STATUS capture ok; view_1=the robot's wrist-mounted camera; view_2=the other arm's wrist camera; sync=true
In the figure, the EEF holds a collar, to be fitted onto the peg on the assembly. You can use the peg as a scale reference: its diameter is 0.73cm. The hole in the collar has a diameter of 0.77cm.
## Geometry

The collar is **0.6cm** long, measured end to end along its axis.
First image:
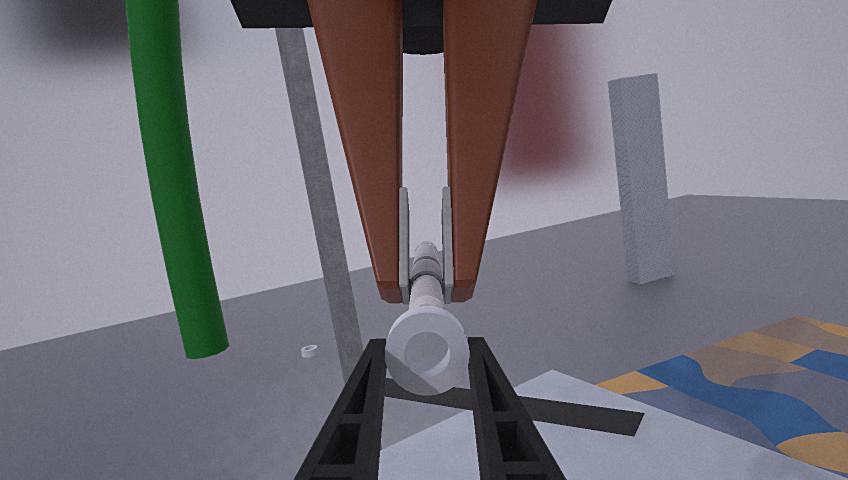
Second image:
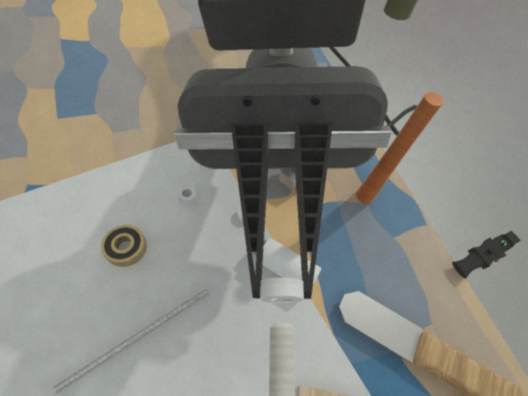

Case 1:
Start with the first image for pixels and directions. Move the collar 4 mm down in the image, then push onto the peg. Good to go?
Not yet. That move goes the wrong way. Shift the collar 4 mm up in the image. Then guide it straight on.
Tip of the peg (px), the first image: (426, 315)
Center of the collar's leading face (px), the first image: (427, 344)
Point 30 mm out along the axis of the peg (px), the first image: (427, 363)
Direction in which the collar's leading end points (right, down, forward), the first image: [0.00, -0.07, 1.00]
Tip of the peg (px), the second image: (281, 323)
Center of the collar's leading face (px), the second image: (281, 300)
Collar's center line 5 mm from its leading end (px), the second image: (281, 284)
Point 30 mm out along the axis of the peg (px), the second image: (281, 231)
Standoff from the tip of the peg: 7 mm
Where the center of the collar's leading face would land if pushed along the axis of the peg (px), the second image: (281, 324)
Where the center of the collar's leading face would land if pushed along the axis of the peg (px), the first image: (426, 334)
